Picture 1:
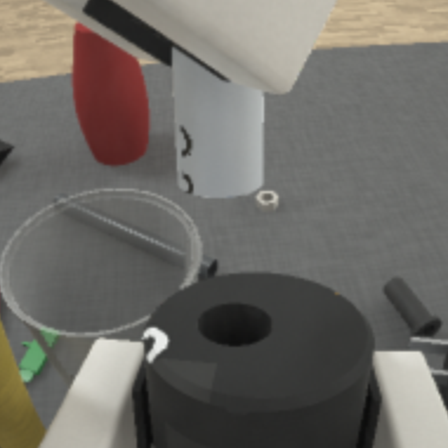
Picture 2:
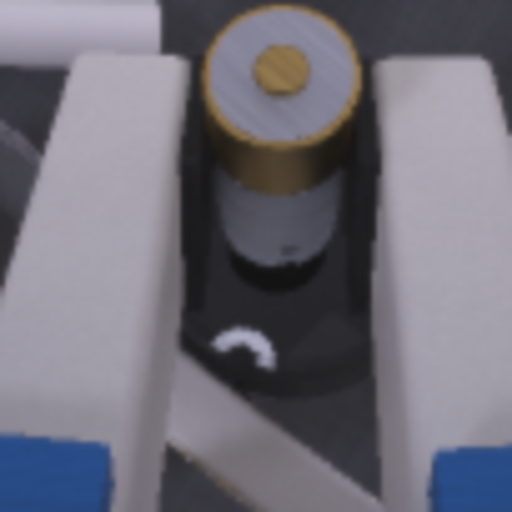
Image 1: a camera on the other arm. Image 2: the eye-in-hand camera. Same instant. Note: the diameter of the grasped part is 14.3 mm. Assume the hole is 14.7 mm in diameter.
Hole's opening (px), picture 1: (235, 323)
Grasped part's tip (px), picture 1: (220, 183)
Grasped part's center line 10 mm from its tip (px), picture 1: (219, 125)
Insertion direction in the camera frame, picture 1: [-0.01, 0.95, 0.33]
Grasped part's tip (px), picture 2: (278, 214)
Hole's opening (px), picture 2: (276, 247)
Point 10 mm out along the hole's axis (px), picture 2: (277, 229)
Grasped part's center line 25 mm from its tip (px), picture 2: (280, 156)
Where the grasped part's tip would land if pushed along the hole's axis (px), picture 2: (277, 268)
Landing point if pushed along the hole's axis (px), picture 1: (220, 329)
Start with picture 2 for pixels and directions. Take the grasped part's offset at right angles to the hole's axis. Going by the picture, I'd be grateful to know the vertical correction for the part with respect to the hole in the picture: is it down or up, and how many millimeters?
Up, 3.5 mm
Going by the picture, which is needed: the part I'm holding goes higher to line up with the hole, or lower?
higher
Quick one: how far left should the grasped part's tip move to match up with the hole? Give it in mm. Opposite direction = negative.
0.0
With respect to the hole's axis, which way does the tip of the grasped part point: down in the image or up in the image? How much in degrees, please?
2 deg up
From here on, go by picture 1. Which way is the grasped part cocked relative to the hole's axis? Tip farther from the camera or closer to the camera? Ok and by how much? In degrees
1 deg farther
